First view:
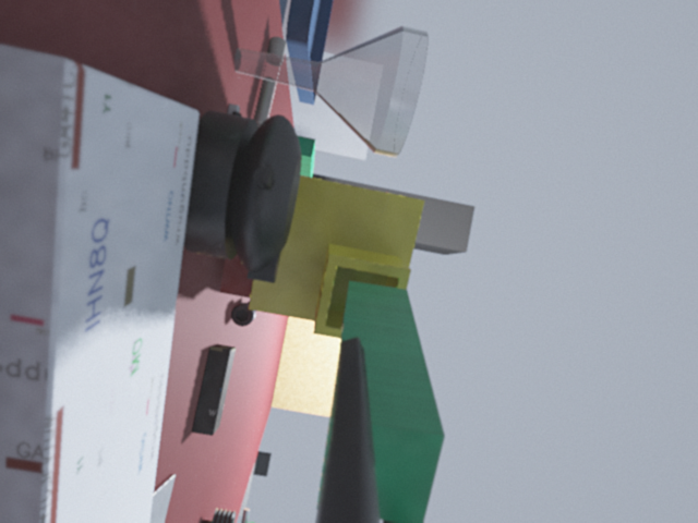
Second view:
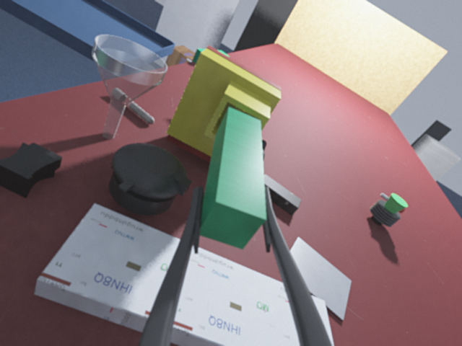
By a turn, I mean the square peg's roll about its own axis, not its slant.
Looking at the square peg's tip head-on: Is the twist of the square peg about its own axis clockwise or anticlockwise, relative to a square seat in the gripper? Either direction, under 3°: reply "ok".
Anticlockwise

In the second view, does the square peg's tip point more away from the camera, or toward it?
Away

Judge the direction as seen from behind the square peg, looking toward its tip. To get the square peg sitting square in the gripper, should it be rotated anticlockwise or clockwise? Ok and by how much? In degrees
Anticlockwise, 25°

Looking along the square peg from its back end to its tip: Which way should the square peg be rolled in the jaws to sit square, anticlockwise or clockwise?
Anticlockwise
